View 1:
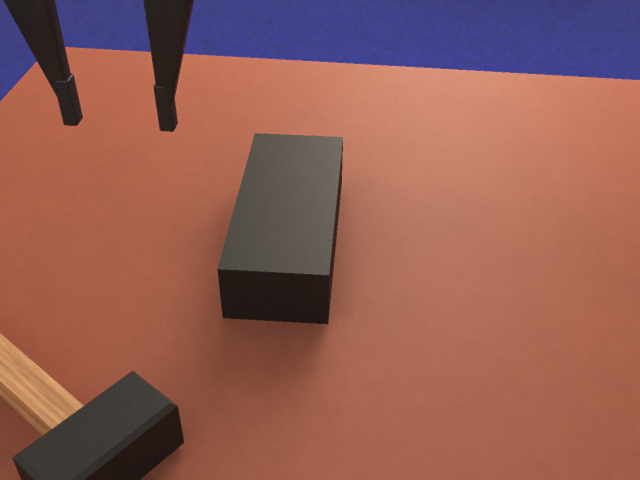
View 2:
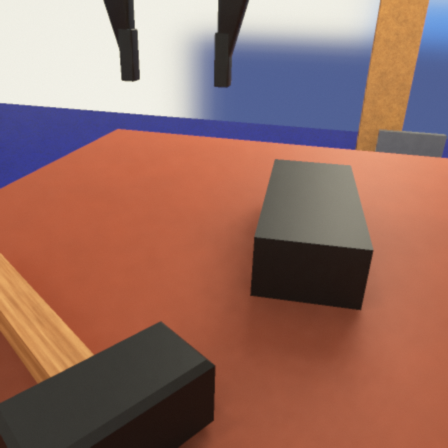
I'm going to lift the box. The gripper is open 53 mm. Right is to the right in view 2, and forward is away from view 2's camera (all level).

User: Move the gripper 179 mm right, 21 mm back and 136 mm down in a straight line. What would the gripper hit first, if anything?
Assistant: The box
